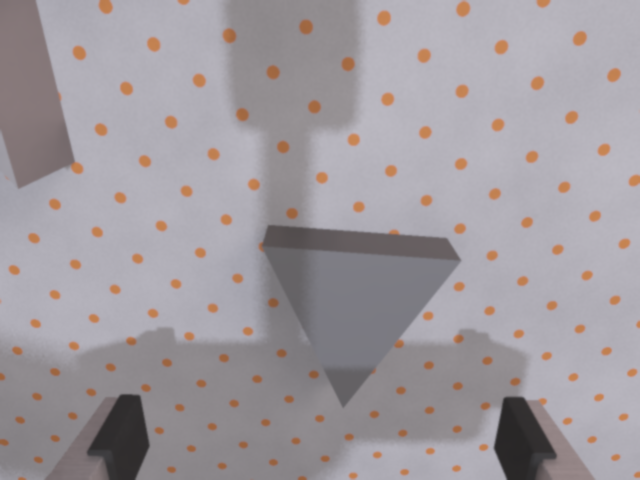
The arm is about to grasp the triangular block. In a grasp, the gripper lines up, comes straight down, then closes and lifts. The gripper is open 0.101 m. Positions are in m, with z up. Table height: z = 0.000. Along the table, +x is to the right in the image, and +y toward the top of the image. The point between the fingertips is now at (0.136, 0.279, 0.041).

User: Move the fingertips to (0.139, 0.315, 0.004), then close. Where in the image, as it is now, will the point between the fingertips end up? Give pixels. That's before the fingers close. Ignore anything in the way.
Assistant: (331, 253)

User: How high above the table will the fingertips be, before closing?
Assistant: 0.004 m

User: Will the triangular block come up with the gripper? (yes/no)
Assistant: yes

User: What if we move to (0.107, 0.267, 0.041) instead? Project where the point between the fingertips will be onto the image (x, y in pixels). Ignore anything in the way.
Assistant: (225, 450)

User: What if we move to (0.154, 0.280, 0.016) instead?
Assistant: (378, 365)

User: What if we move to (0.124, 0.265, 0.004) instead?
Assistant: (291, 377)

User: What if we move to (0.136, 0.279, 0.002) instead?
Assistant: (321, 341)

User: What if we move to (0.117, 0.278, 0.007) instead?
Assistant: (270, 352)
